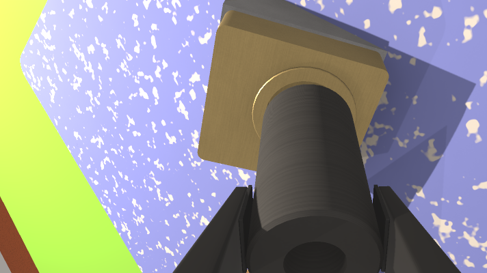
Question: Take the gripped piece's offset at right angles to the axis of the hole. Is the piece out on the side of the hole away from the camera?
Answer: No

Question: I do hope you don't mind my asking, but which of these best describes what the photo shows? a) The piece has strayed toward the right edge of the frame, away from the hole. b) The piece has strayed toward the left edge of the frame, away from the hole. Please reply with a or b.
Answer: a

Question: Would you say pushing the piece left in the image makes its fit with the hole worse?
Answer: No
